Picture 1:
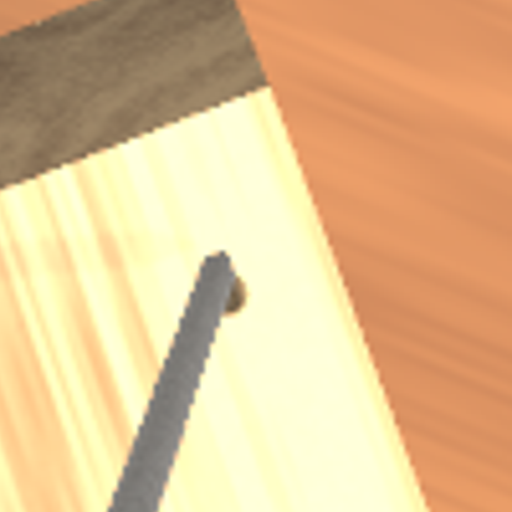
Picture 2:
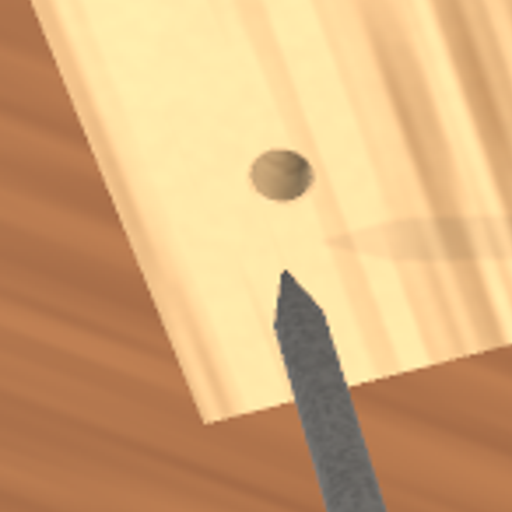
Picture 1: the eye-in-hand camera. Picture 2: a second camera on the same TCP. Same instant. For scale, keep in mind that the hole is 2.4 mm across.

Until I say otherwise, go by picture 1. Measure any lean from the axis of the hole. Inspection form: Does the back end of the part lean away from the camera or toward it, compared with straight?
The back end leans 7° toward the camera.
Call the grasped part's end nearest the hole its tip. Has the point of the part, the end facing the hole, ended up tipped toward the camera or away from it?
Away from it
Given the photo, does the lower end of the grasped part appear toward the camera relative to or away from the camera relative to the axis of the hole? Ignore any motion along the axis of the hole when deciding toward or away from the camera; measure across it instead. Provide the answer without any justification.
toward
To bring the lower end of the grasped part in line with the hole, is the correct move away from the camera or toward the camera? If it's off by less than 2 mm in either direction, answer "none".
away
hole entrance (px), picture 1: (227, 294)
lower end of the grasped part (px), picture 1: (224, 252)
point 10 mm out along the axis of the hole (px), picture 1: (249, 380)
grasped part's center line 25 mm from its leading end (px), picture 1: (153, 453)
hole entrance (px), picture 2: (281, 178)
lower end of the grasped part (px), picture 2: (284, 273)
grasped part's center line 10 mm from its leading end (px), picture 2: (336, 443)
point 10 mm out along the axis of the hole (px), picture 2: (266, 328)
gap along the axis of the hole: 1.9 mm
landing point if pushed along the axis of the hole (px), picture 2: (287, 246)
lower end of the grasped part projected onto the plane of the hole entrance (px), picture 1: (220, 238)
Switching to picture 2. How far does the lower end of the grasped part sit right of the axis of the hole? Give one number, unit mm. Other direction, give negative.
0.5
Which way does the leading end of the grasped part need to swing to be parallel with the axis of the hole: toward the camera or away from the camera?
away
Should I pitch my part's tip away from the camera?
Yes.
